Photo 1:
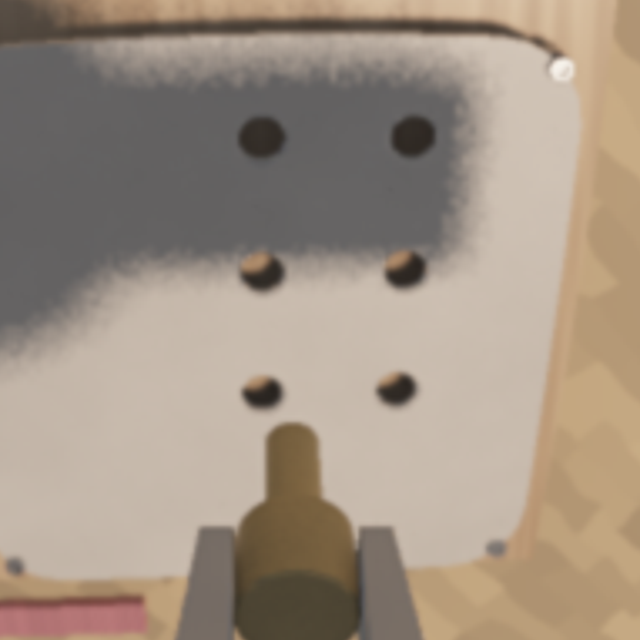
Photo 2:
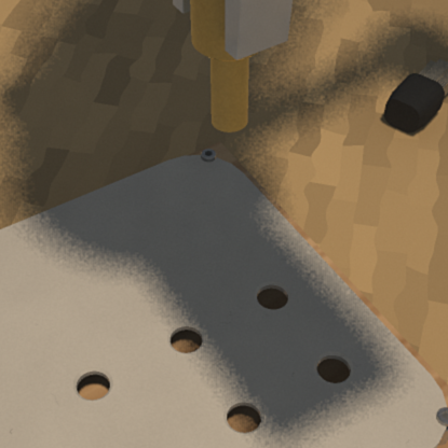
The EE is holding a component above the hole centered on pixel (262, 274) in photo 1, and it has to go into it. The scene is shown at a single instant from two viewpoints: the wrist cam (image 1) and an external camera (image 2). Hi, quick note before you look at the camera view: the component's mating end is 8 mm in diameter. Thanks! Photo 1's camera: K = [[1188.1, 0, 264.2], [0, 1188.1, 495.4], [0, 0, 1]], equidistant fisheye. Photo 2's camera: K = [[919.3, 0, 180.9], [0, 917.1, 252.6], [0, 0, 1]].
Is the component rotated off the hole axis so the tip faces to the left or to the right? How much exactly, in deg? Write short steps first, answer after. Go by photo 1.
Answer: Tip at (291, 444)
30 mm back along its center line: (296, 587)
If it were straight, that would be at (309, 586)
The difference has a component of 13.2 px to the left
At about 8.1 px/mm, that's 13.2 / 8.1 = 1.6 mm
Its back end leans asin(1.6 / 30) = 3° that way, so its tip points to the right
Answer: 3° right
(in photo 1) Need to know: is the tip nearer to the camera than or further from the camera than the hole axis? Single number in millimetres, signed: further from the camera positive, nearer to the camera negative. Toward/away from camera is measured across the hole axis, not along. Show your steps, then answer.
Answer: Photo 1: tip at (291, 444), hole at (262, 274)
Photo 2: tip at (229, 120), hole at (186, 337)
Let g be the gap along the axis, d the offset away from photo 1's camera, and s the offset to the right in photo 1
s ≈ 1.5 mm
In photo 1 it looks 24.5 mm out along the axis: 0.46 g + 0.89 d - 0.01 s = 24.5
In photo 2 it looks 47.6 mm out along the axis: 0.58 g - 0.49 d - 0.65 s = 47.6
Solving: g = 74.5 mm, d = -11.0 mm
Answer: -11.0
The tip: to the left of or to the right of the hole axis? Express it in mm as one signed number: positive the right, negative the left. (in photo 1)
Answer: 1.5
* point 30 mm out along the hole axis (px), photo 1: (271, 352)
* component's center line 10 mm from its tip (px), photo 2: (229, 83)
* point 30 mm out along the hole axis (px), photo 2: (185, 268)
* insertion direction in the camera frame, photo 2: [0.01, 0.66, 0.75]
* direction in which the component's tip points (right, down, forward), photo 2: [0.04, 0.69, 0.72]
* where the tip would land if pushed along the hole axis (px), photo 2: (221, 322)
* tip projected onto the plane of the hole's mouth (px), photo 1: (264, 224)
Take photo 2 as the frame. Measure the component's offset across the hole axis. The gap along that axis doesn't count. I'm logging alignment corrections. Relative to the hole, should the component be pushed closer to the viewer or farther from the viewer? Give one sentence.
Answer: It should be pushed closer to the viewer.
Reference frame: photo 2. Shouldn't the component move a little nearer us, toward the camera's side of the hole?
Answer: Yes
